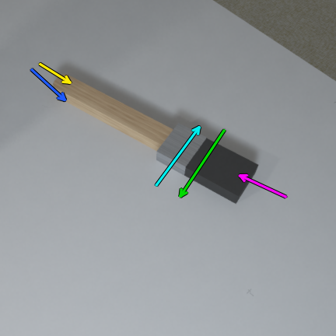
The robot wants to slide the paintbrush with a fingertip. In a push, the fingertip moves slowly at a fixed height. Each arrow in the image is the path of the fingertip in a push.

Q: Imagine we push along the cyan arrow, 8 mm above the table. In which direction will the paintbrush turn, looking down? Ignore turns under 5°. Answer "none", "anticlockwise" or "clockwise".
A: anticlockwise
